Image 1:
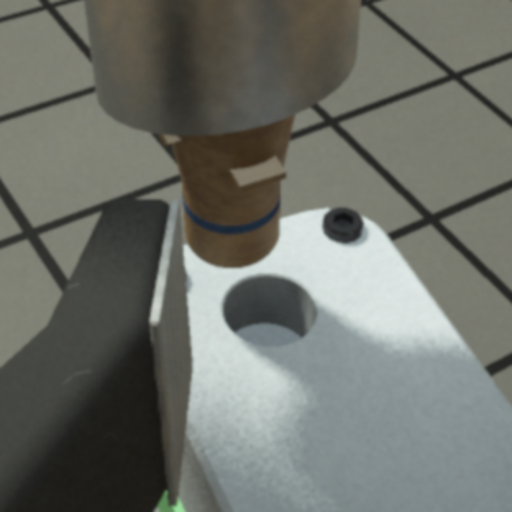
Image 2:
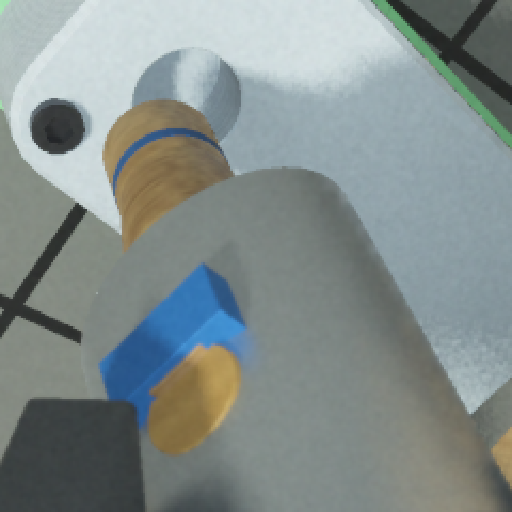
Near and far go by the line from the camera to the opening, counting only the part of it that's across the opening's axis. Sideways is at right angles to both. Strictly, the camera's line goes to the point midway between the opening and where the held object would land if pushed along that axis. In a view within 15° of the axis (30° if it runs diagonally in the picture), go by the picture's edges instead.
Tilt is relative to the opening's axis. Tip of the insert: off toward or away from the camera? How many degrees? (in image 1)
Away, 3°
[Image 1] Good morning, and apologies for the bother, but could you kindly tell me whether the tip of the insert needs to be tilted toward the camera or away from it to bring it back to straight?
Toward
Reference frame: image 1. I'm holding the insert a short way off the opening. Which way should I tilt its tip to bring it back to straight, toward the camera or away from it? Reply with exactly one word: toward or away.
toward
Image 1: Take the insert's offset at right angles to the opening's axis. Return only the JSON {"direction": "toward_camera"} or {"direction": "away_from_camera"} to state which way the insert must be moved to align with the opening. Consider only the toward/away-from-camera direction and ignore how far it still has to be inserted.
{"direction": "toward_camera"}
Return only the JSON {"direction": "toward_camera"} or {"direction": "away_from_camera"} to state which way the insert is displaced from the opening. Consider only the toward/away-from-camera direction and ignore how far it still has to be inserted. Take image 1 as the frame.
{"direction": "away_from_camera"}
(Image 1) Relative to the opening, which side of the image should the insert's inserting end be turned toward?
Left
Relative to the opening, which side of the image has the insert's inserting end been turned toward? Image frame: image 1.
Right
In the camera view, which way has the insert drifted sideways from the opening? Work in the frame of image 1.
To the left
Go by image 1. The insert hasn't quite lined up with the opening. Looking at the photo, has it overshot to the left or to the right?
It has overshot to the left.
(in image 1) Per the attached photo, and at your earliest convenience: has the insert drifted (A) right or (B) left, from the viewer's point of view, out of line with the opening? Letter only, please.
B
